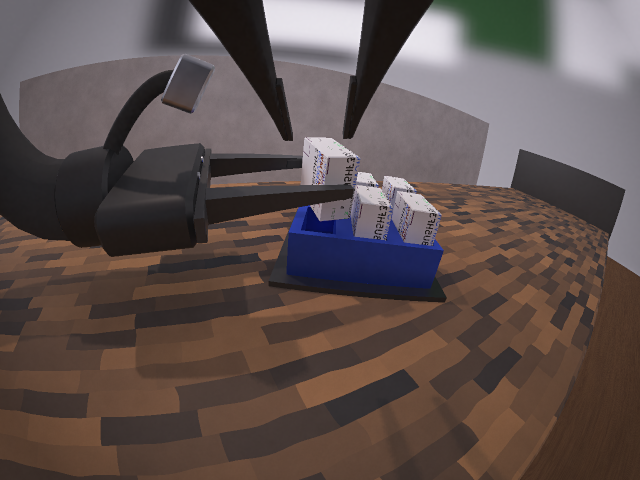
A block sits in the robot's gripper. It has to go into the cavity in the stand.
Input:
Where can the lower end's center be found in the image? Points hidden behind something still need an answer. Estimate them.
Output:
(322, 203)
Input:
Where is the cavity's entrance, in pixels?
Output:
(320, 218)
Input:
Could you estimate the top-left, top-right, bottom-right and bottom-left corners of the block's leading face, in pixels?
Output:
(301, 191), (324, 190), (348, 218), (320, 221)
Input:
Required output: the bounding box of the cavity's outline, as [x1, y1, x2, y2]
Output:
[300, 206, 335, 234]
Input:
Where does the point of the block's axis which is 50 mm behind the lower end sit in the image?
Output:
(329, 147)
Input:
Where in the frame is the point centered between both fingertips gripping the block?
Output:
(335, 174)
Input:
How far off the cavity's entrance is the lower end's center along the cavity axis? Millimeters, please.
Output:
13 mm
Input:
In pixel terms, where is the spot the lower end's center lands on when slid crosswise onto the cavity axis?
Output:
(321, 204)
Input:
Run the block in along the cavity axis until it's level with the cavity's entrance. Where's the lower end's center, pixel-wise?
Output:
(321, 218)
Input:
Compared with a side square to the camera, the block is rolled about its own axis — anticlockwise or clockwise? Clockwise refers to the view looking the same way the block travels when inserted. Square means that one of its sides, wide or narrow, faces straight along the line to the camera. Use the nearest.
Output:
anticlockwise
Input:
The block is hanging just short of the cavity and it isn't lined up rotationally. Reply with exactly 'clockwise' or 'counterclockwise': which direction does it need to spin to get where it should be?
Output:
clockwise
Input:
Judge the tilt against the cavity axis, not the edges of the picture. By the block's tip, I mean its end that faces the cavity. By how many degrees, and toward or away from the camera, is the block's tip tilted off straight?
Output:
9.1 degrees, away from the camera.
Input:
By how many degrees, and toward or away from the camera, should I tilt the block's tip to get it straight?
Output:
9.1 degrees, toward the camera.
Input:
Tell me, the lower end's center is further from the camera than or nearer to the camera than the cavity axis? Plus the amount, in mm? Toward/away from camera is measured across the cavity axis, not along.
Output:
Hard to tell from this view: somewhere between 0 mm and 11 mm further. A closer look or another angle would help.
